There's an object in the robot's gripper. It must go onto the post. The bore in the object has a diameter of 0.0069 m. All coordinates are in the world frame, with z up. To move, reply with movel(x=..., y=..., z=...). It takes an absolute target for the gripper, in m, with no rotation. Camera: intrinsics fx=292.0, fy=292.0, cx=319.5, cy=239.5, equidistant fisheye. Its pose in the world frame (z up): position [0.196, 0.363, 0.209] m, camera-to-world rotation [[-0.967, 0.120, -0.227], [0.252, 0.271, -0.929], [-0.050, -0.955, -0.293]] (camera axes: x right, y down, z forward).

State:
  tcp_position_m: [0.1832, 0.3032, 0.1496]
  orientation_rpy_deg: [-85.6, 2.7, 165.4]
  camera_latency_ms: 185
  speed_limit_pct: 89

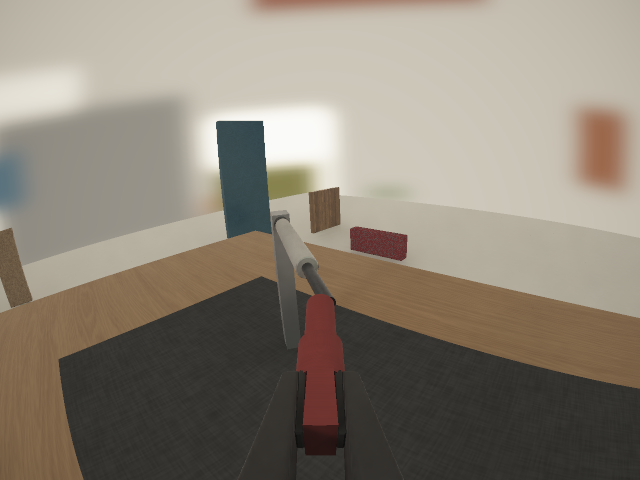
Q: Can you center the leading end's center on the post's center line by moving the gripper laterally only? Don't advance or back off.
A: movel(x=0.1791, y=0.3032, z=0.1480)

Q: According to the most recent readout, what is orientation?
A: [-85.6, 2.7, 165.4]
